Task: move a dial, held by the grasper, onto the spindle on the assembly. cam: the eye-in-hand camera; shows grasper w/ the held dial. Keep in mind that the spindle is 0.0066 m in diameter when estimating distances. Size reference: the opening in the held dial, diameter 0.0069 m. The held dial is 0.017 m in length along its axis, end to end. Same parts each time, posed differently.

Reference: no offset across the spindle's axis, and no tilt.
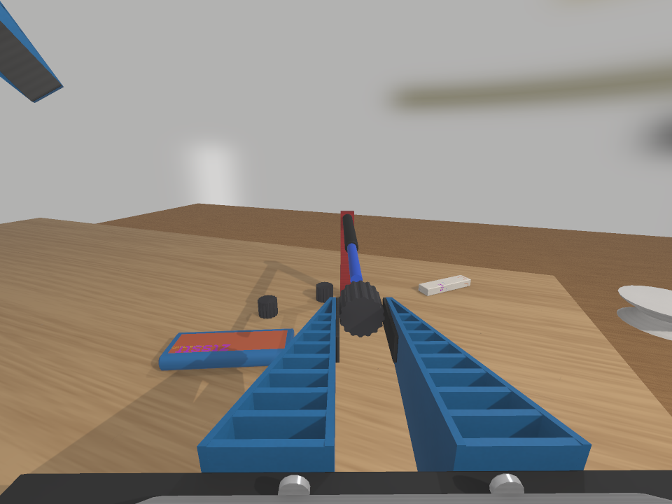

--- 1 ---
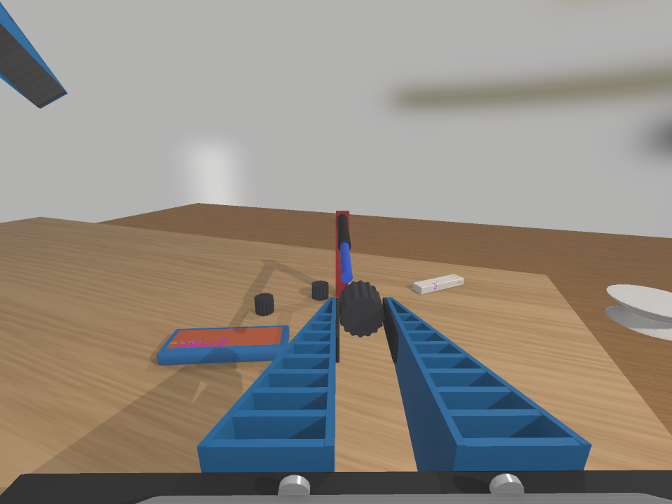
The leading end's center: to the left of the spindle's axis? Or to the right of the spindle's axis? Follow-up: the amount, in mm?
5.1 mm right

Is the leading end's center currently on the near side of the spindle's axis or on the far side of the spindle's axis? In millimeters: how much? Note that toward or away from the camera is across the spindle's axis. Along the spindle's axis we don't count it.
0.7 mm to the near side

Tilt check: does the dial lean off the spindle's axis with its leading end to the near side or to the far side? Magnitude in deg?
0.0°
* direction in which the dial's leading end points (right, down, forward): [-0.01, -0.30, 0.96]
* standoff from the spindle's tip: 28.6 mm

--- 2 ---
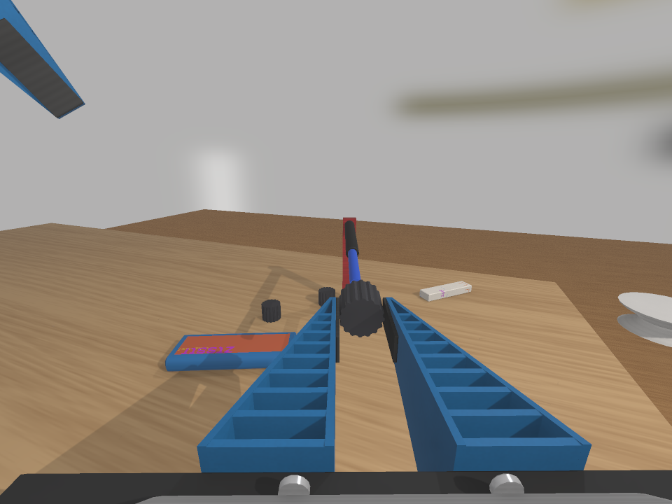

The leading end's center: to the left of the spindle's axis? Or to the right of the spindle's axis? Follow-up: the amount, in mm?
1.3 mm right

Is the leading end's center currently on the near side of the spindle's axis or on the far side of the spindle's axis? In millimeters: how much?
4.9 mm to the near side

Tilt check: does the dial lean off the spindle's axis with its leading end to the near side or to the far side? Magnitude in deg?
5.1° to the near side
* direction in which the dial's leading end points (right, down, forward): [0.01, -0.36, 0.93]
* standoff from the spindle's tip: 27.3 mm

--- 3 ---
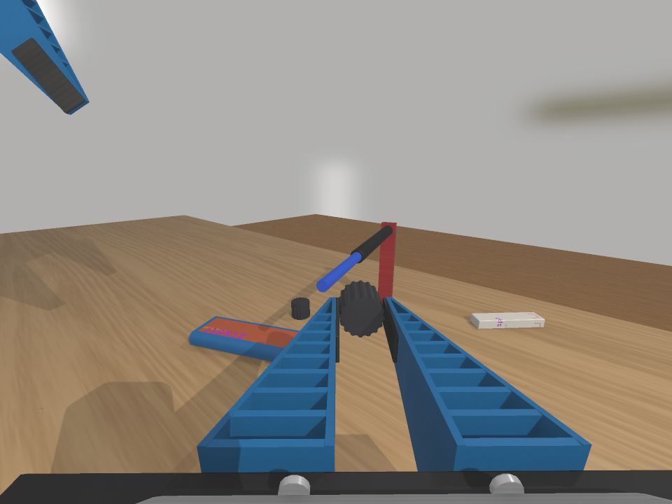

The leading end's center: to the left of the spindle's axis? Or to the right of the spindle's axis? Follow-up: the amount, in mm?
21.8 mm right

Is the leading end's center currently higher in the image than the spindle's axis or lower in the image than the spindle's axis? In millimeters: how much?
0.9 mm lower

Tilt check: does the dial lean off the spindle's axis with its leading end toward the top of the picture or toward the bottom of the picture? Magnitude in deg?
3.1° up
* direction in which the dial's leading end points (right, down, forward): [-0.01, -0.30, 0.96]
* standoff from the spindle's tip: 6.5 mm

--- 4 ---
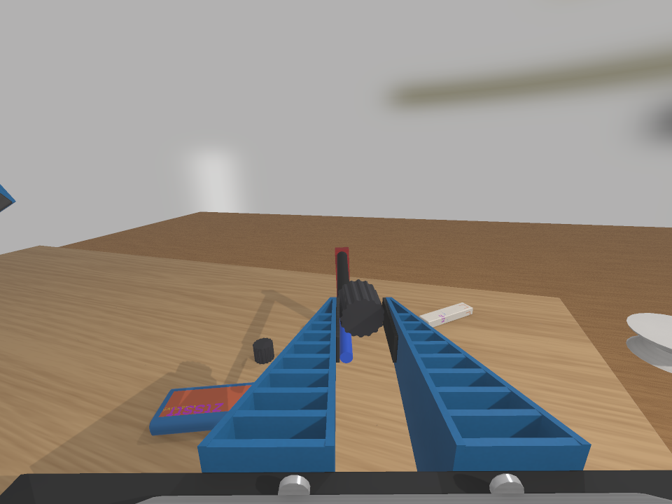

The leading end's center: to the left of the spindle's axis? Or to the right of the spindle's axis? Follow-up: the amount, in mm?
7.4 mm right

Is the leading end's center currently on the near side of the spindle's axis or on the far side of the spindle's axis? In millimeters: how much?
33.9 mm to the near side

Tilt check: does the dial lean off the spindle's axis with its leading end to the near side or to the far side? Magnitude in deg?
5.3° to the near side
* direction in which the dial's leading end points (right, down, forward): [-0.10, -0.37, 0.92]
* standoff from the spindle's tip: 1.9 mm

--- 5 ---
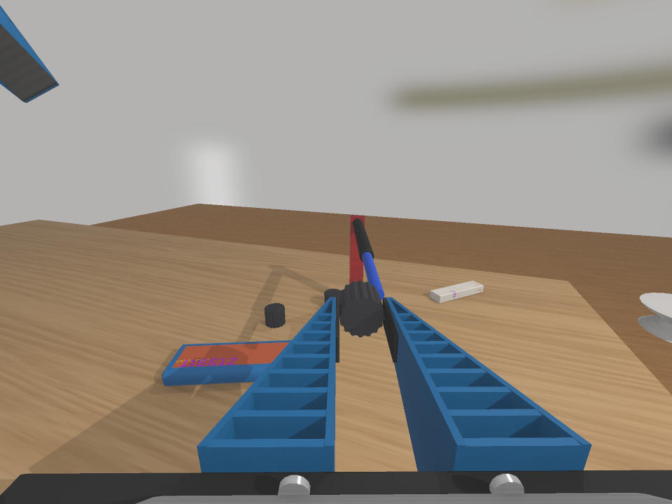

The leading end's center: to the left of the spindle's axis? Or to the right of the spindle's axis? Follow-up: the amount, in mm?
9.1 mm left

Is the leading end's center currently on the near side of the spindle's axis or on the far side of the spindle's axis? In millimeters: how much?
4.1 mm to the near side

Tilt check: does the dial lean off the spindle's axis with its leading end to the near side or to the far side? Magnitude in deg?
0.3° to the near side
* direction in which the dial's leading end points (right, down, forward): [-0.01, -0.30, 0.95]
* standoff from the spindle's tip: 7.9 mm
